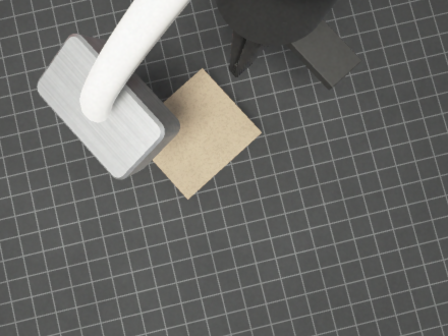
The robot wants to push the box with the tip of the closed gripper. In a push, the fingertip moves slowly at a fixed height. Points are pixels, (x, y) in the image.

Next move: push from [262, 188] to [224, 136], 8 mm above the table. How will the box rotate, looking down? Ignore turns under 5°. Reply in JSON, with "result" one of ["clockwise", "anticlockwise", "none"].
{"result": "anticlockwise"}
